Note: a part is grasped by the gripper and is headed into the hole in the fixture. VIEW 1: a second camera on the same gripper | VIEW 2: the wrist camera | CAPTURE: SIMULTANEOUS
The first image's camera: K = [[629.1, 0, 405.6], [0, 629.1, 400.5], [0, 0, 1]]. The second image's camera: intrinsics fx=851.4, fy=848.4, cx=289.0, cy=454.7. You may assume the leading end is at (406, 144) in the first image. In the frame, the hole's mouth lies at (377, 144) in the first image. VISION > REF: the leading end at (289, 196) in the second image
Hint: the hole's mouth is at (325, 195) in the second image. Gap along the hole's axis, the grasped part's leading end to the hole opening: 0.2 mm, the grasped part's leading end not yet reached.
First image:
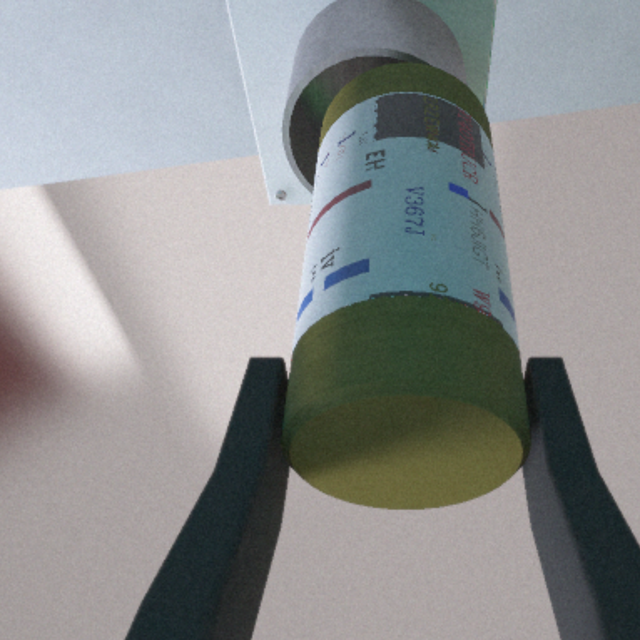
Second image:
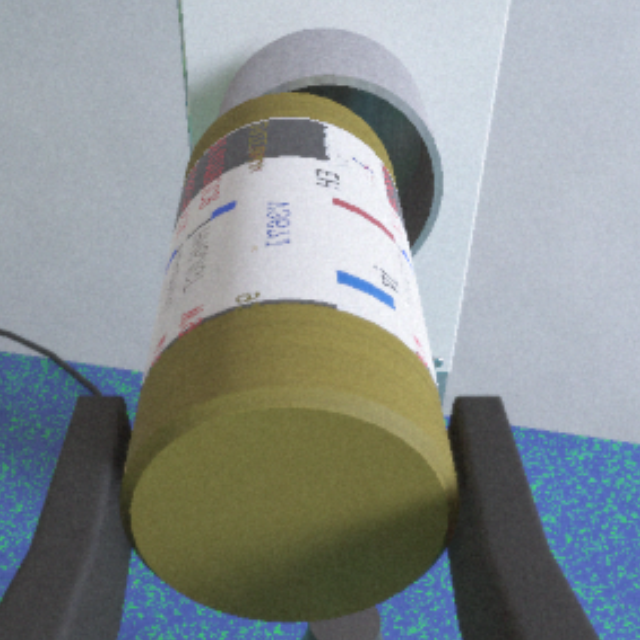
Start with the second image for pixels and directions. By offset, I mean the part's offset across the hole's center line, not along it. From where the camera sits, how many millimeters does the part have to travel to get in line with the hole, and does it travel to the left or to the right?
8.9 mm, to the right
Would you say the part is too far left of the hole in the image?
Yes
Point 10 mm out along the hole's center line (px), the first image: (376, 164)
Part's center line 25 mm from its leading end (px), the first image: (406, 196)
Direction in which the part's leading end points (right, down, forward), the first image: [0.00, -0.82, 0.57]
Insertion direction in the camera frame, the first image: [0.00, -0.82, 0.57]
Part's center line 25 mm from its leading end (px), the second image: (289, 246)
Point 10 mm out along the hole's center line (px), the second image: (326, 214)
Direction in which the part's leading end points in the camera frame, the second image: [0.00, -0.68, 0.73]
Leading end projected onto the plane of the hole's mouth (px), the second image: (289, 196)
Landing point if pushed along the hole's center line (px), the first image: (406, 144)
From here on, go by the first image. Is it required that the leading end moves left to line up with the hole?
Yes
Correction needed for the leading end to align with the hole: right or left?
Left
